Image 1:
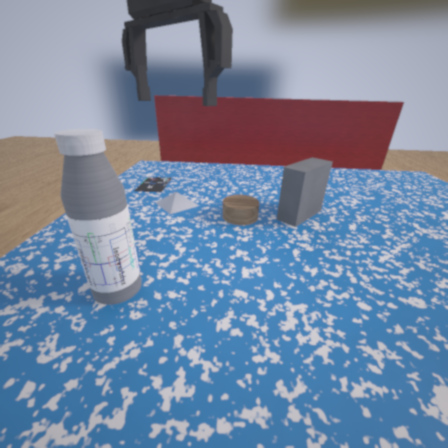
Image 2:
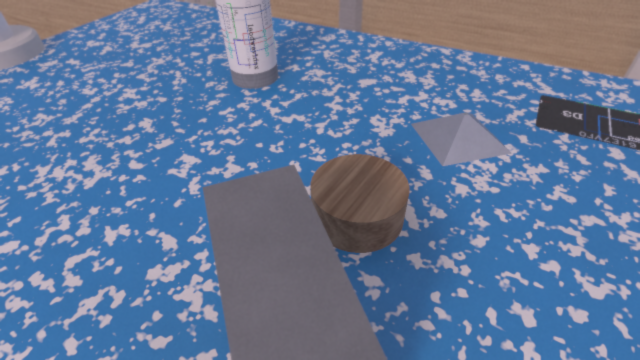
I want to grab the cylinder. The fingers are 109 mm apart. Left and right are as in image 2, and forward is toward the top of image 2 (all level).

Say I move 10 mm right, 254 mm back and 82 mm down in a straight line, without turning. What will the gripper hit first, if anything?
Nothing
